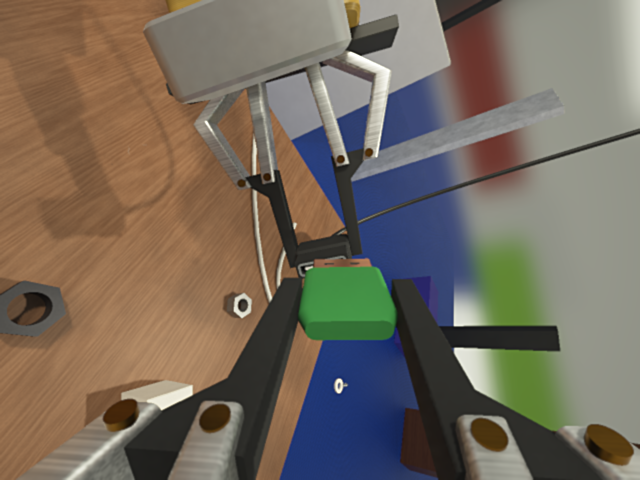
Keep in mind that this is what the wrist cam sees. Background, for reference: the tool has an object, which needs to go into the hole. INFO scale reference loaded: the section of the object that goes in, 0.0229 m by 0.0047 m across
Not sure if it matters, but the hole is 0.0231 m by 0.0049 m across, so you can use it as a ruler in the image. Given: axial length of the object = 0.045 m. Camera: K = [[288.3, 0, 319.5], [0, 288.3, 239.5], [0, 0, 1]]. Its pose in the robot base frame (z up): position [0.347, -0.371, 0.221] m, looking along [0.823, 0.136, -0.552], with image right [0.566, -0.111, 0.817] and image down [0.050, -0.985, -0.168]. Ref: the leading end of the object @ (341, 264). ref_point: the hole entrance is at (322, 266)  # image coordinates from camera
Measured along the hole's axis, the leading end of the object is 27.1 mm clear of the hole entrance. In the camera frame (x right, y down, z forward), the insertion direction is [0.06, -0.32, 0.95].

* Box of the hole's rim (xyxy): [299, 257, 345, 274]
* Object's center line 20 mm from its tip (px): (344, 286)
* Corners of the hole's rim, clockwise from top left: (299, 266), (343, 257), (345, 266), (302, 274)
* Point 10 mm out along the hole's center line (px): (321, 274)
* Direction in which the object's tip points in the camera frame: [0.02, -0.31, 0.95]
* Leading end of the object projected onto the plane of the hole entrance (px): (340, 242)
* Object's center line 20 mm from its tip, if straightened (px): (342, 287)

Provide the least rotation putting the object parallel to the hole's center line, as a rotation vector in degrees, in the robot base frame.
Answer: [1, -2, 0]

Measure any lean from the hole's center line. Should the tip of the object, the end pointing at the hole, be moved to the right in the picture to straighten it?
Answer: Yes

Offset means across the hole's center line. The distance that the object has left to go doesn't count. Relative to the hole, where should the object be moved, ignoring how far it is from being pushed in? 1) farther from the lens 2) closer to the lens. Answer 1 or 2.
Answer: 1

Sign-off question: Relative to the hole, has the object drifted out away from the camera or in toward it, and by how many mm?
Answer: In toward the camera, 13.4 mm

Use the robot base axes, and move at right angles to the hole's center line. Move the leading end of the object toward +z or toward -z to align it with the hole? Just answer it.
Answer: -z

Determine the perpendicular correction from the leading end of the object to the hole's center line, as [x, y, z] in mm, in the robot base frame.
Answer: [-0.7, -10.4, -12.1]

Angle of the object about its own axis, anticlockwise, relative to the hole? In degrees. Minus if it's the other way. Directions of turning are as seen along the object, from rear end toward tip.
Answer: -12

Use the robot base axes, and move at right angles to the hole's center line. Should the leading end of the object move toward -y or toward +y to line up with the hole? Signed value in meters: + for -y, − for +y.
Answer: 0.0104
